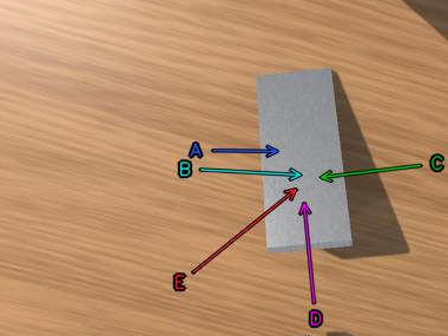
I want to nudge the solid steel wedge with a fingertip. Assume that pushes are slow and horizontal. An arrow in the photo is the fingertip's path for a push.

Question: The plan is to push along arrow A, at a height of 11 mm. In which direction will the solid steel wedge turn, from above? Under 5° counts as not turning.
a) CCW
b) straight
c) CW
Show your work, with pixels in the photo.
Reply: The push goes from (212, 150) to (276, 151).
In the photo, it goes mostly right.
The center of mass is at (303, 175).
The push's line passes above the center of mass.
Pushing right, above the center of mass, turns it clockwise.
Answer: c
